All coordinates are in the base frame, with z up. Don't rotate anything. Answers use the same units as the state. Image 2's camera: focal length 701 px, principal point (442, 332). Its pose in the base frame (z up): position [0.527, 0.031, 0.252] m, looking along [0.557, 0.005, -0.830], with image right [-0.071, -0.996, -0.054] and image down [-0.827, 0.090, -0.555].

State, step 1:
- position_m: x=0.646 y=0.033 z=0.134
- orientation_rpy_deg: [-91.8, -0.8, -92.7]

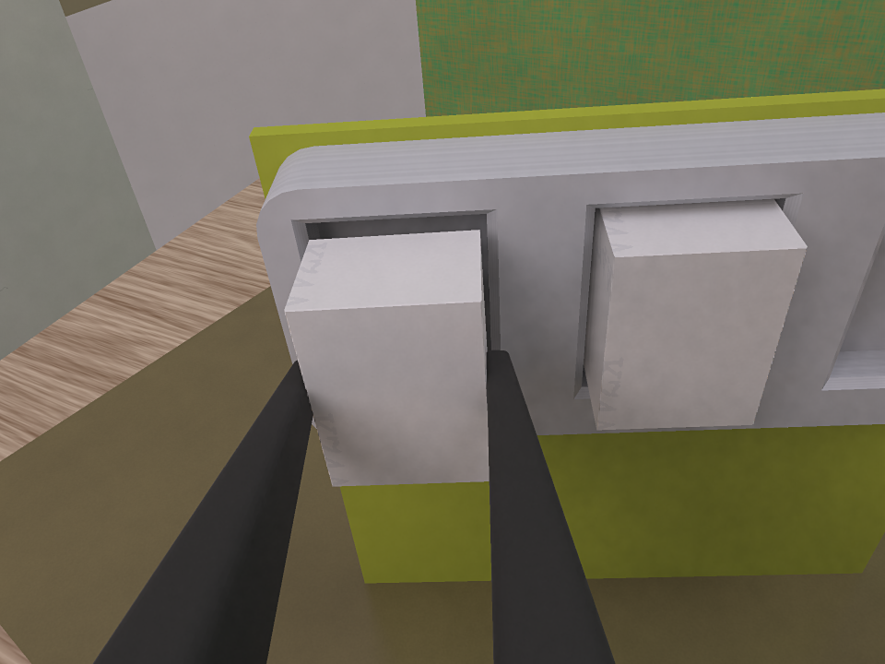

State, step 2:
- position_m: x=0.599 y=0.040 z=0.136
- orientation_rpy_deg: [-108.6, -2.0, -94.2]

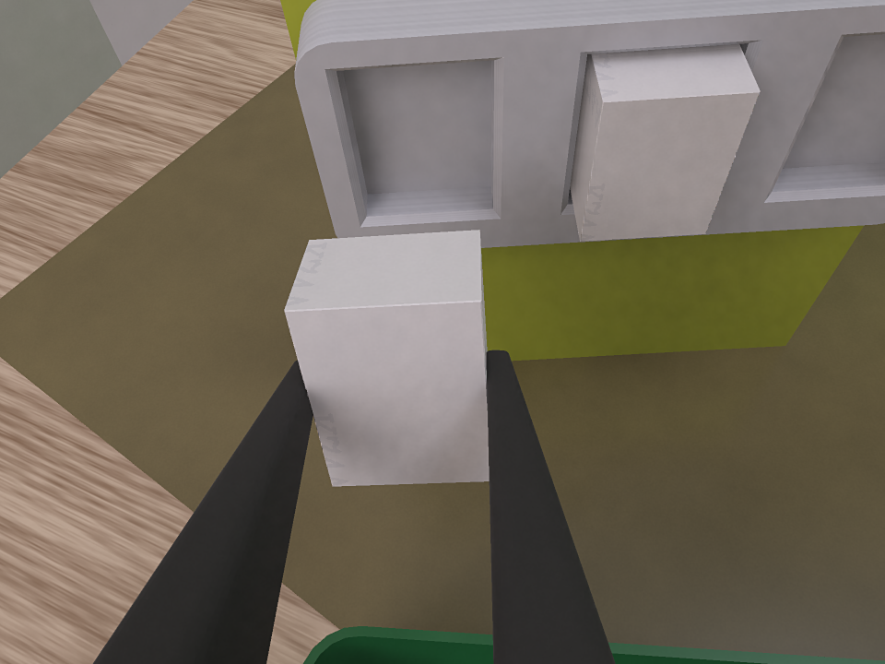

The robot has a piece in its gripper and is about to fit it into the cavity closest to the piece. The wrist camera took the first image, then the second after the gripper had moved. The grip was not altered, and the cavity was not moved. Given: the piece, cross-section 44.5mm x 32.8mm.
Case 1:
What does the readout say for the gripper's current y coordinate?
0.040 m
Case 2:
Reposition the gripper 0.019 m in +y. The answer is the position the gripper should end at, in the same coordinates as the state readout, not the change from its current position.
x=0.599 y=0.059 z=0.136
